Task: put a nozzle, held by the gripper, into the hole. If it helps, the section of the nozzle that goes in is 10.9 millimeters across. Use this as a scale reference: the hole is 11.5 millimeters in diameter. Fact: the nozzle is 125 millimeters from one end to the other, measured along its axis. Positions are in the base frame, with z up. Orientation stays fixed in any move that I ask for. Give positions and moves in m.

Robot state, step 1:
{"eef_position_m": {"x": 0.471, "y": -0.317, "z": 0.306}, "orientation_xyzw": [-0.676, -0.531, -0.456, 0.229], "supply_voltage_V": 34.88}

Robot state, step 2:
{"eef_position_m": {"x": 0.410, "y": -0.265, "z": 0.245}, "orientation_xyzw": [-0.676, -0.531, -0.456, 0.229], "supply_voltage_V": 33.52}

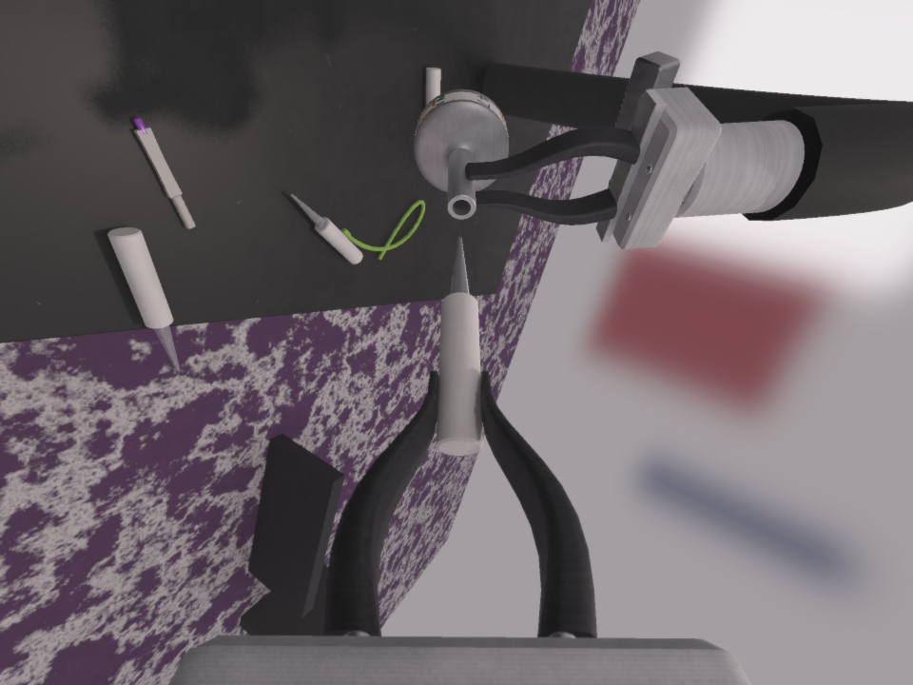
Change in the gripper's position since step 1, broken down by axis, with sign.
{"x": -0.061, "y": 0.052, "z": -0.061}
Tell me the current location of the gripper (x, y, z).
{"x": 0.410, "y": -0.265, "z": 0.245}
